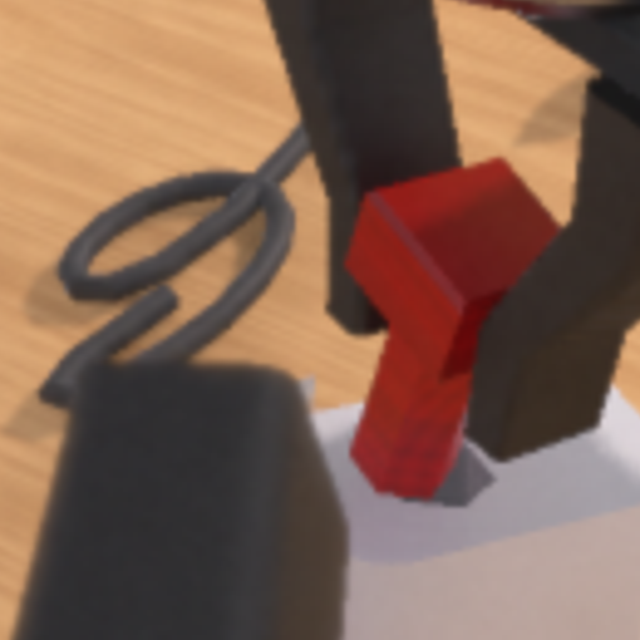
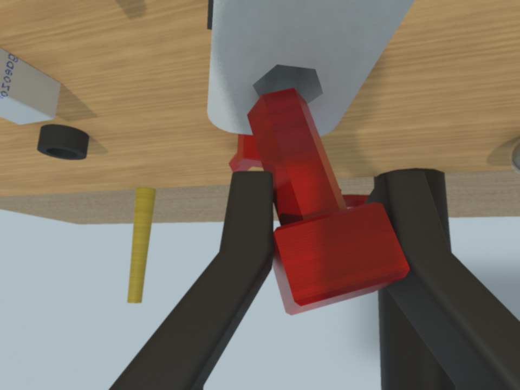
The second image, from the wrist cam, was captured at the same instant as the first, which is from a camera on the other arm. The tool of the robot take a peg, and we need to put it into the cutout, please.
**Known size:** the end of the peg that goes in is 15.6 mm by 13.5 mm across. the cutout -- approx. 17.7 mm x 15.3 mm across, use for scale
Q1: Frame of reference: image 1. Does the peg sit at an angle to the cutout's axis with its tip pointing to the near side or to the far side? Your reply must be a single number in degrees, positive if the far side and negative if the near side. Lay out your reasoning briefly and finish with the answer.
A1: If it were straight, the peg would be seen about 53° from end-on
It's seen about 41° from end-on
Its rear end leans 53 - 41 = 12° to the near side, so its tip points to the far side
So: 12
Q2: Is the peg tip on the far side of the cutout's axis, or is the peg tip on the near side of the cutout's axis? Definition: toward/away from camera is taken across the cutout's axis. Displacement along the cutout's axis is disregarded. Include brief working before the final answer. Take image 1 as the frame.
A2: Image 1: tip at (401, 459), cutout at (436, 472)
Image 2: tip at (276, 108), cutout at (288, 89)
Let g be the gap along the axis, d the offset away from image 1's camera, and s the offset to the right in image 1
s ≈ -5.2 mm
In image 1 it looks 1.1 mm out along the axis: 0.79 g + 0.61 d + 0.01 s = 1.1
In image 2 it looks 4.4 mm out along the axis: 0.77 g - 0.46 d - 0.45 s = 4.4
Solving: g = 2.1 mm, d = -0.9 mm
So: Near side
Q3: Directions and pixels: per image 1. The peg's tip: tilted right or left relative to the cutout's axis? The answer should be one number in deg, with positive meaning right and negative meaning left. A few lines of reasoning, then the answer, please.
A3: Tip at (401, 459)
30 mm back along its center line: (450, 320)
If it were straight, that would be at (421, 284)
The difference has a component of 33.6 px right
At about 7.5 px/mm, that's 33.6 / 7.5 = 4.5 mm
Its rear end leans asin(4.5 / 30) = 9° that way, so its tip points left
So: -9
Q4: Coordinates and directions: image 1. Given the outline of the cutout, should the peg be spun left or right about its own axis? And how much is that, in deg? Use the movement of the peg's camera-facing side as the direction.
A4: 10 deg left
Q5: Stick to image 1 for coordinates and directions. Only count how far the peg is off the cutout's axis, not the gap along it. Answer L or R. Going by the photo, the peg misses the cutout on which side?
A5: L
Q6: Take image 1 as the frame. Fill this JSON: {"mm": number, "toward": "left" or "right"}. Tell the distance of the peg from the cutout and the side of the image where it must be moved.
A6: {"mm": 5.2, "toward": "right"}
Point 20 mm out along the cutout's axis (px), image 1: (450, 359)
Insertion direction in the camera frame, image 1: [-0.16, 0.78, 0.60]
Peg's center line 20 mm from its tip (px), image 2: (300, 177)
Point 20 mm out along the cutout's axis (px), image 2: (291, 161)
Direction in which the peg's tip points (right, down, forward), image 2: [-0.26, -0.89, 0.37]
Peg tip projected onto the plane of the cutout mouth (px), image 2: (276, 101)
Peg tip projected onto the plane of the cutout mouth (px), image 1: (400, 471)
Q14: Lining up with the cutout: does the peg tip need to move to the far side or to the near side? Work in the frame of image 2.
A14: Near side
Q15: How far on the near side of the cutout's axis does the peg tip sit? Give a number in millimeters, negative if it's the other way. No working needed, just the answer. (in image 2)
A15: -4.3
